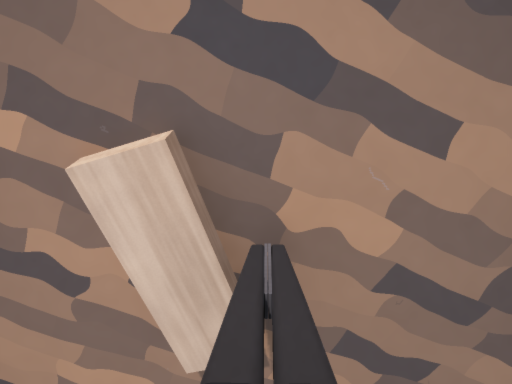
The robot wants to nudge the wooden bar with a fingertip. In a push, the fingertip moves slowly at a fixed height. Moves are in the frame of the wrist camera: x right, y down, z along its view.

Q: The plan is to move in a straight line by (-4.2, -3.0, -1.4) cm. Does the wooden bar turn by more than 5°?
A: Yes
